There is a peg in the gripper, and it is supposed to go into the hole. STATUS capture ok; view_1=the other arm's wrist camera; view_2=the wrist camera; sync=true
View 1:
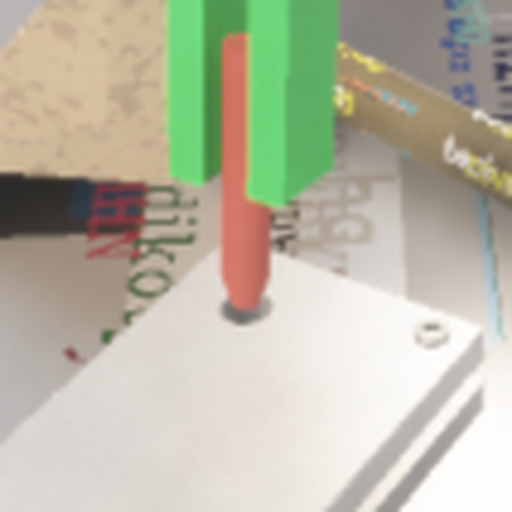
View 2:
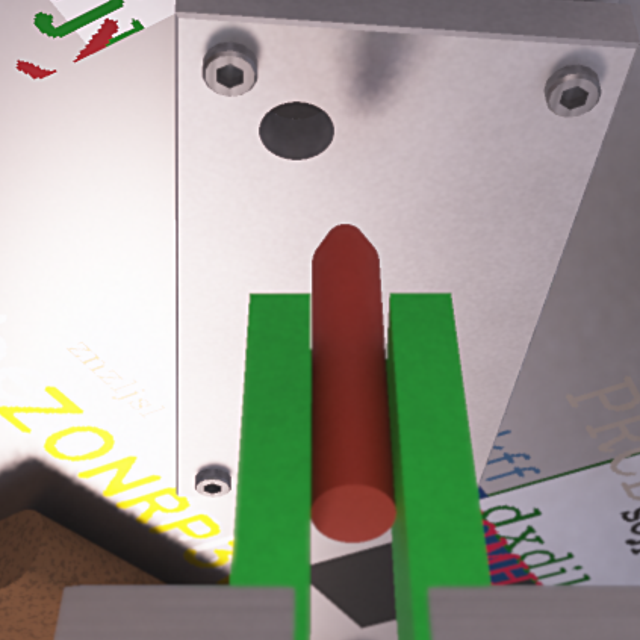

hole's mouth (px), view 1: (246, 307)
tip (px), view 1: (245, 302)
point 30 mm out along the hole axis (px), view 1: (228, 143)
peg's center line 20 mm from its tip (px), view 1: (246, 175)
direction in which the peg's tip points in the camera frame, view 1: [-0.05, 0.90, 0.43]
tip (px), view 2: (344, 239)
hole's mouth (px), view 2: (296, 131)
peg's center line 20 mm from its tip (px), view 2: (348, 361)
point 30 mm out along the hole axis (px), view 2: (298, 355)
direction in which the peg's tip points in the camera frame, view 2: [0.00, -0.67, 0.74]
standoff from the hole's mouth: 8.5 mm
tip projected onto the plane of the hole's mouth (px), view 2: (342, 183)
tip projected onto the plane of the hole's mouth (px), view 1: (249, 346)
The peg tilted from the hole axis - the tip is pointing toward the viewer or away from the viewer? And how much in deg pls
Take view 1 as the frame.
10° toward
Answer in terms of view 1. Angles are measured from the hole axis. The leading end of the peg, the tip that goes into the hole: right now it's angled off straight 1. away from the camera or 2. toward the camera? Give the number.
2
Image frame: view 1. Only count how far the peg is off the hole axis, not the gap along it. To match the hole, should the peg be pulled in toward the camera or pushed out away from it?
Pushed out
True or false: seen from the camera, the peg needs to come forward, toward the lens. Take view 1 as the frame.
False
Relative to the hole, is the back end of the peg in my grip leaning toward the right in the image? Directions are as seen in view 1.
Yes
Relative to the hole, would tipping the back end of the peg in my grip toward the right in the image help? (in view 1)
No
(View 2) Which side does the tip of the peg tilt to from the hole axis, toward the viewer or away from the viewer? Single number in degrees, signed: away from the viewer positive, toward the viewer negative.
+12
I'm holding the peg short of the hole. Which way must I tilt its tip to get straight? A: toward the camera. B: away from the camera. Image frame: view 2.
A
